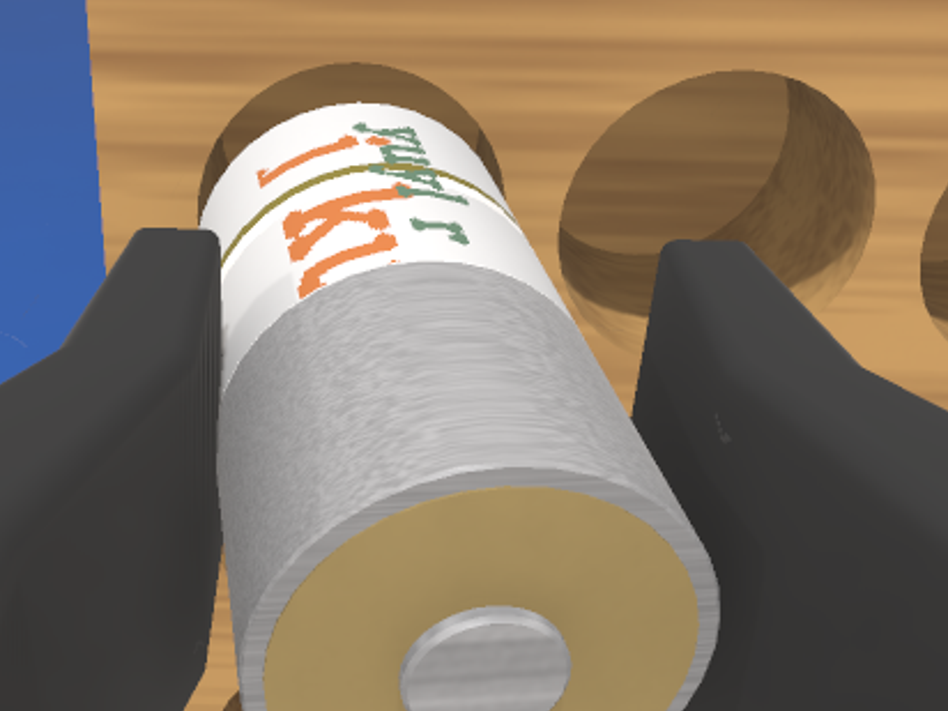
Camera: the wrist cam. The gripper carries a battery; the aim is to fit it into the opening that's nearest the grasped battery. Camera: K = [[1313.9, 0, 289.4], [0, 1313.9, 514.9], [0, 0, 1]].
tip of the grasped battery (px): [350, 255]
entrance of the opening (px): [350, 219]
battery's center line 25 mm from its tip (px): [401, 415]
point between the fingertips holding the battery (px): [427, 397]
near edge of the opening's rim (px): [349, 62]
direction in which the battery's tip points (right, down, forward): [-0.10, -0.60, 0.80]
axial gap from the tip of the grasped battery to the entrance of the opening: 5 mm
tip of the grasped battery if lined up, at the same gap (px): [351, 242]
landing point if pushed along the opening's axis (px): [350, 231]

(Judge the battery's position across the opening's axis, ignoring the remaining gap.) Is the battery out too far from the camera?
Yes

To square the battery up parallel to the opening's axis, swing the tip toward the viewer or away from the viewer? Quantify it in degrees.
3° away
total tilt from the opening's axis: 8°
